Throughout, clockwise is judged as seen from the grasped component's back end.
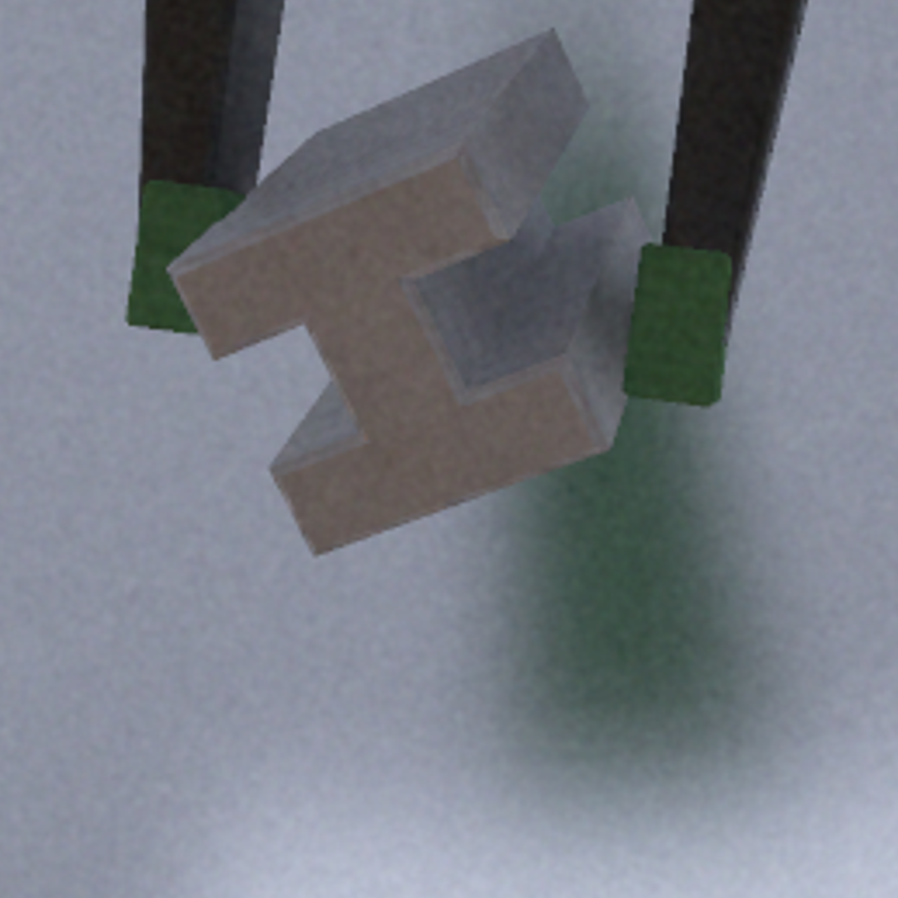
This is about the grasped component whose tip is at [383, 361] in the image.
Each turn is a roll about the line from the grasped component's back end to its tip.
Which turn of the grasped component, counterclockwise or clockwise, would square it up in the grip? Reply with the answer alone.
counterclockwise
